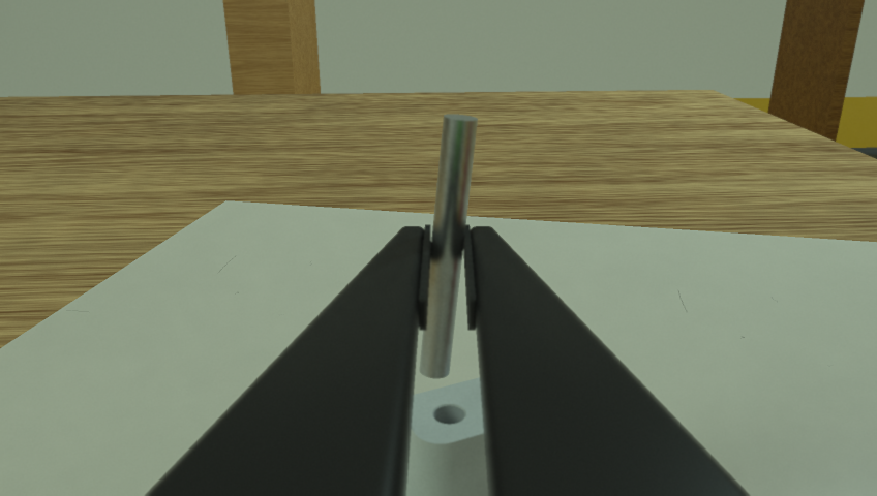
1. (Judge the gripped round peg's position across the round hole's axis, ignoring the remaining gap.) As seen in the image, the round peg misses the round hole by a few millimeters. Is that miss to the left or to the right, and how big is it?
To the left, 3.5 mm
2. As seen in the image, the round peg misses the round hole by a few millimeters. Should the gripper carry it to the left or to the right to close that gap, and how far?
To the right, 3.5 mm
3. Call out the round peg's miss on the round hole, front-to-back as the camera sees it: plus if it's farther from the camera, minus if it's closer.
+1.3 mm
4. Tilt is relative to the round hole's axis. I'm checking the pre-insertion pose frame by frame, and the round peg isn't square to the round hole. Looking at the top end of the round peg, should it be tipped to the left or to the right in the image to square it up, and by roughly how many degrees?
To the left, about 6°
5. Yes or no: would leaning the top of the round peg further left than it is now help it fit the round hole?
yes
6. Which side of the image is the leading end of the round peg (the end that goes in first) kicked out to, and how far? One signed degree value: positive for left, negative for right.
6°
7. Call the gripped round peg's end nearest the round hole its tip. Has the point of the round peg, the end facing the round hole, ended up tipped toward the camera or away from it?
Toward the camera
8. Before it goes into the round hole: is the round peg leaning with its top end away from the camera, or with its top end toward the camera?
away
